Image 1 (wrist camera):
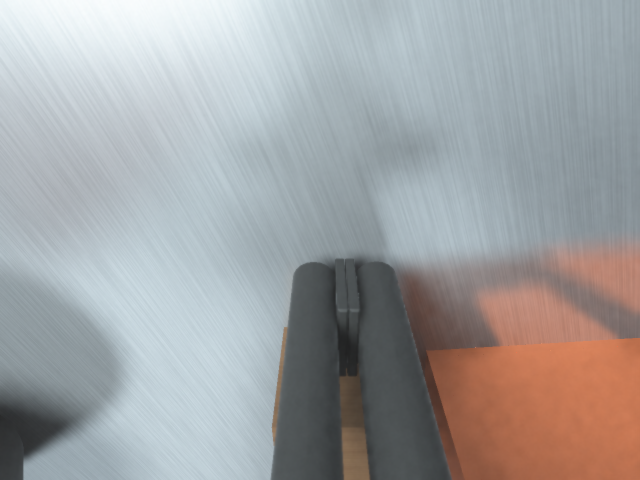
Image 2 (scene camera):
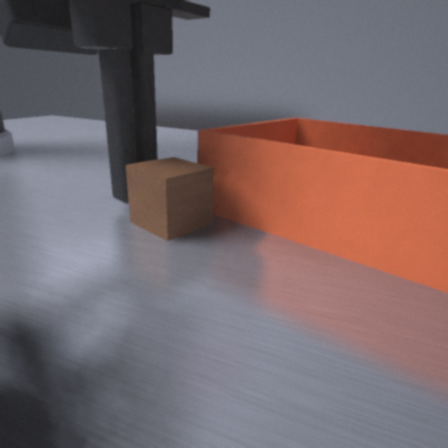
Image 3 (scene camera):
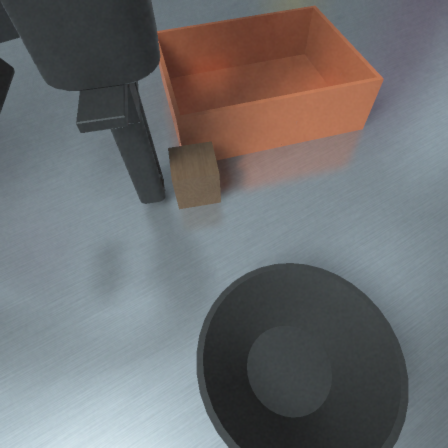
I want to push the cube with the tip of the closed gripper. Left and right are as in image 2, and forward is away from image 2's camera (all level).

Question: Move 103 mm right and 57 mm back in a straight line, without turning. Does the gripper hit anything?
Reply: Yes.
